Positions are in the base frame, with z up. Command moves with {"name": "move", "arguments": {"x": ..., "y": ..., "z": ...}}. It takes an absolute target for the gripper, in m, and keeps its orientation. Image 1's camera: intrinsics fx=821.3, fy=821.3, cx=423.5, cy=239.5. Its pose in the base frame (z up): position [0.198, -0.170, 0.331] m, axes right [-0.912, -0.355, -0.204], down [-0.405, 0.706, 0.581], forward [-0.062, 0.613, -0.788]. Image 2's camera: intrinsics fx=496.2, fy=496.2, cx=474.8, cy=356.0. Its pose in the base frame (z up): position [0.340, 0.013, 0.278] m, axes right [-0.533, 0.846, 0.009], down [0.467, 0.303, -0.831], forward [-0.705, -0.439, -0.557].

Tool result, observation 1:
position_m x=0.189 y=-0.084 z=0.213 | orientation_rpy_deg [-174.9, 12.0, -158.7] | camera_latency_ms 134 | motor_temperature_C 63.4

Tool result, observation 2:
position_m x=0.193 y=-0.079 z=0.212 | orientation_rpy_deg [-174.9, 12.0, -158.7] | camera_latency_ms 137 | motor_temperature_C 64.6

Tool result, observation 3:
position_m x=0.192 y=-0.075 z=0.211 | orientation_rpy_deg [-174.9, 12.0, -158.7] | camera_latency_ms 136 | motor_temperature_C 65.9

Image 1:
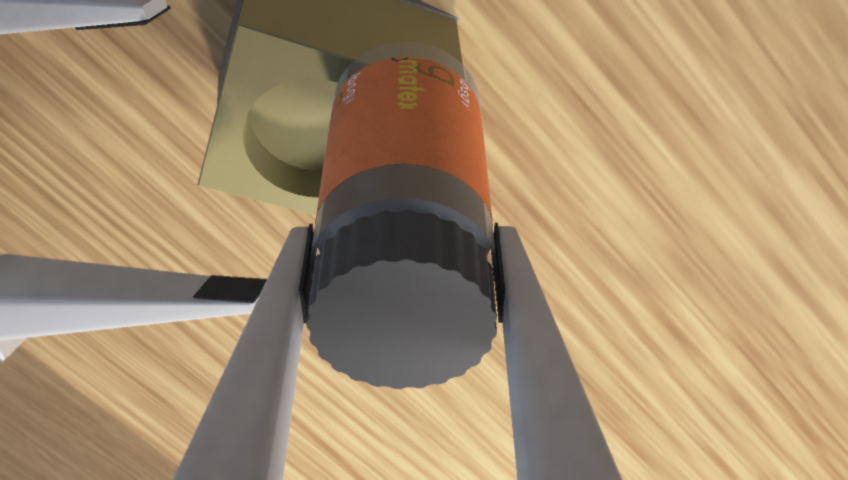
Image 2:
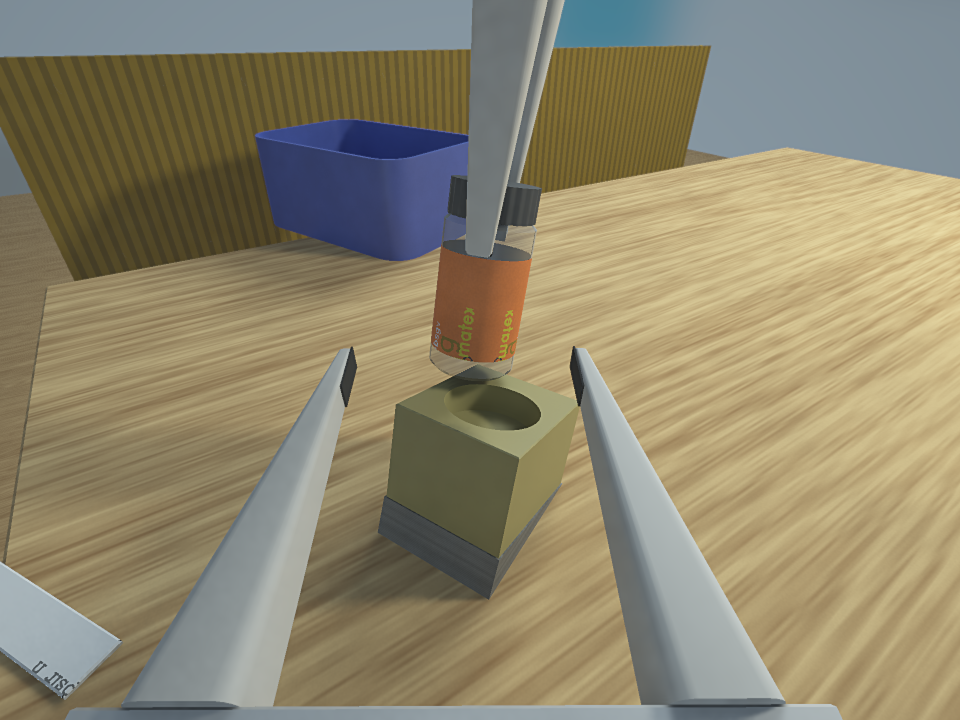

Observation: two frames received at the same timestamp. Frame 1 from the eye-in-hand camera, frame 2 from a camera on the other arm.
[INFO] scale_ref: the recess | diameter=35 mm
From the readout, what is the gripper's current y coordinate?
-0.075
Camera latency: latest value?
136 ms
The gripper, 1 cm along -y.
{"name": "move", "arguments": {"x": 0.192, "y": -0.085, "z": 0.211}}
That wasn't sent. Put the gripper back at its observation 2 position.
{"name": "move", "arguments": {"x": 0.193, "y": -0.079, "z": 0.212}}
